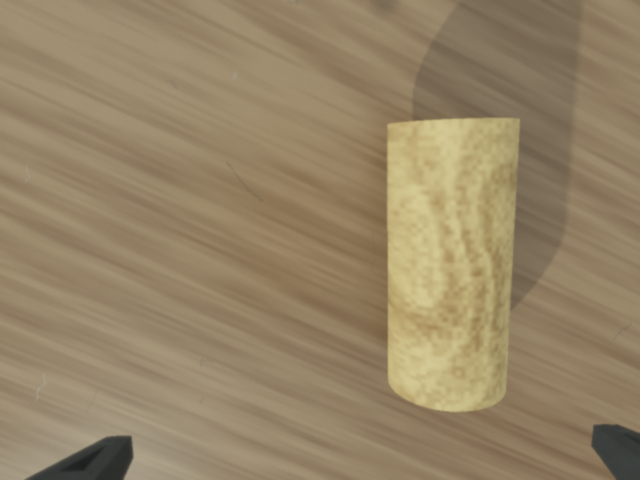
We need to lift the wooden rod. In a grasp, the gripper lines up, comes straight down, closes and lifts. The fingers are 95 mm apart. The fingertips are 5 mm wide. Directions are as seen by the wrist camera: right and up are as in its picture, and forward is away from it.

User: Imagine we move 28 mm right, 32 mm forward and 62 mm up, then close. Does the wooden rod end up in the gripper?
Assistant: Yes.

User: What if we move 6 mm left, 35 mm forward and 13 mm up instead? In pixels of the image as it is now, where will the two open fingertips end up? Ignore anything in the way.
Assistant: (161, 343) and (500, 336)

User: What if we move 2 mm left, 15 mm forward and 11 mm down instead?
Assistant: (149, 466) and (548, 456)

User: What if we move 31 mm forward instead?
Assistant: (177, 396) and (527, 388)
